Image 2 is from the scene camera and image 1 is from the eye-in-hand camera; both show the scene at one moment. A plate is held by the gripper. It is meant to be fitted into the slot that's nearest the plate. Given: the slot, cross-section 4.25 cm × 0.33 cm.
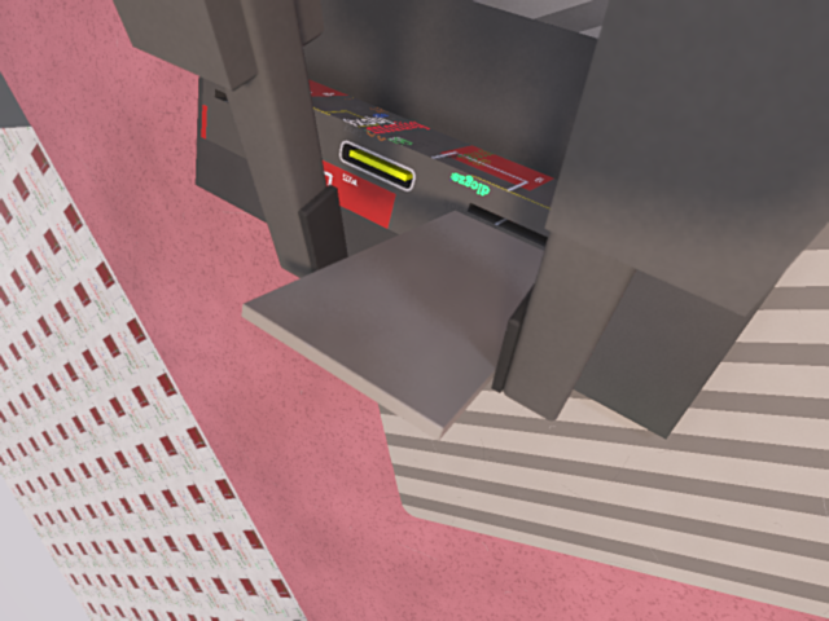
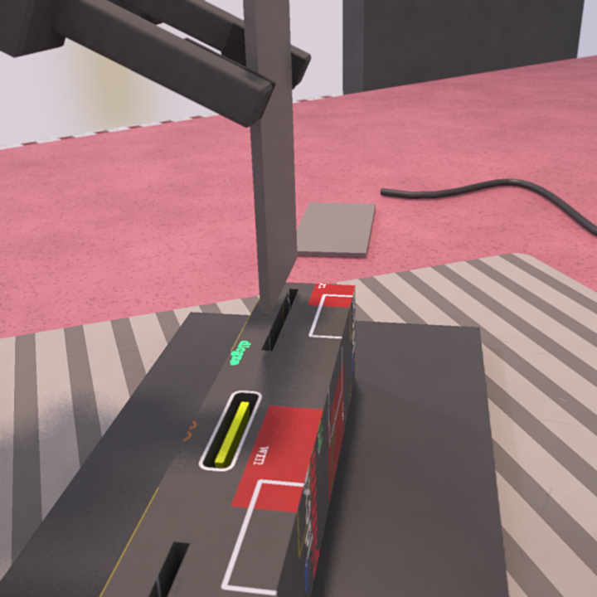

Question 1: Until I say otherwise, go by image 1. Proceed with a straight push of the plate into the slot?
Yes. It's lined up and straight, so slide it straight in.
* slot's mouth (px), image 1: x=527, y=233
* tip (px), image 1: x=514, y=242
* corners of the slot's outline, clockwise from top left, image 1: x=470, y=202, x=593, y=257, x=589, y=267, x=467, y=211
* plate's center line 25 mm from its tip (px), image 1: x=480, y=266
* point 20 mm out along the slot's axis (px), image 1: x=503, y=249
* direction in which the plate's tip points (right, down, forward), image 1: [0.50, -0.35, 0.79]
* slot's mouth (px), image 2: x=281, y=317
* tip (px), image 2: x=280, y=284
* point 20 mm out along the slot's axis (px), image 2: x=278, y=256
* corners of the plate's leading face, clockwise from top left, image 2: x=288, y=258, x=297, y=258, x=270, y=315, x=260, y=314
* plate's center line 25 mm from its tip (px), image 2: x=277, y=203
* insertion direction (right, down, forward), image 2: [0.03, 0.90, 0.42]
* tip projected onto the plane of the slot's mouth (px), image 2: x=281, y=317
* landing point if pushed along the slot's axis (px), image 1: x=527, y=233
